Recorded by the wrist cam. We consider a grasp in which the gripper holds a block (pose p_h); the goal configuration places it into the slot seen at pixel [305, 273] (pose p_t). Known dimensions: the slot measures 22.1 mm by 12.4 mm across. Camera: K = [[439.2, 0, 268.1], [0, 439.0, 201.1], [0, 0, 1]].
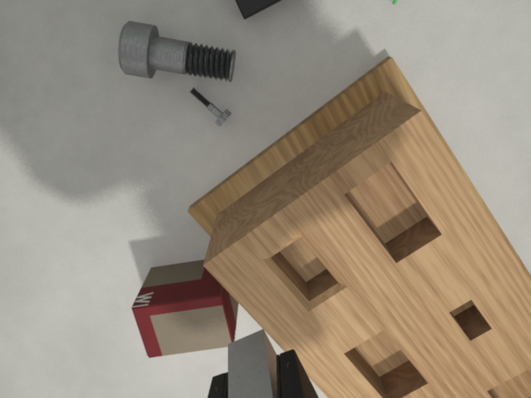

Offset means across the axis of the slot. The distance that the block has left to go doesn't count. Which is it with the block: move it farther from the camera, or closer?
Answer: Move it closer to the camera, 14.7 mm.

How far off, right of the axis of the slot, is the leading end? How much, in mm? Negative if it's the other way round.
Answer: -15.9

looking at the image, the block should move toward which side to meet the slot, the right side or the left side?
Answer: the right side

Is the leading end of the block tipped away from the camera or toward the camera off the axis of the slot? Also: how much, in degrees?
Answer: 4 degrees away

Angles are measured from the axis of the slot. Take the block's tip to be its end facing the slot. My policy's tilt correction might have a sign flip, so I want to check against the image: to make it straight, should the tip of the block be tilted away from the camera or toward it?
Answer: The tip should be tilted toward the camera.

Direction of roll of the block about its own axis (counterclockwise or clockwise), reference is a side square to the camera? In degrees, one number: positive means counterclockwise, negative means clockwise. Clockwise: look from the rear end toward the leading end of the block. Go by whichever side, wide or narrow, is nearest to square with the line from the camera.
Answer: 19

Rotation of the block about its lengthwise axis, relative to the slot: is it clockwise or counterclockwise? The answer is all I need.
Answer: clockwise

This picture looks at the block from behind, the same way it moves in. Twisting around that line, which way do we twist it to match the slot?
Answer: Counterclockwise.

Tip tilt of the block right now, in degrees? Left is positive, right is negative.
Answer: +5°

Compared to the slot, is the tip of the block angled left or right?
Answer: Left.

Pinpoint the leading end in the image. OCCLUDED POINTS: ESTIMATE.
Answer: (260, 361)

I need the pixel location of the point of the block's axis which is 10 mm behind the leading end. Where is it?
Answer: (262, 384)

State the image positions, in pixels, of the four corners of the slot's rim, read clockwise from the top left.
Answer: (270, 260), (300, 239), (339, 285), (309, 304)

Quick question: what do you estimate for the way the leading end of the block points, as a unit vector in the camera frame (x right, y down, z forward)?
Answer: [-0.09, -0.30, 0.95]

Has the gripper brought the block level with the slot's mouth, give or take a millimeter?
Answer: no

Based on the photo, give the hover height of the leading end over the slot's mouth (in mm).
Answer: 24.4

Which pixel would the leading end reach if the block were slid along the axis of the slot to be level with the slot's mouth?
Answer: (261, 312)
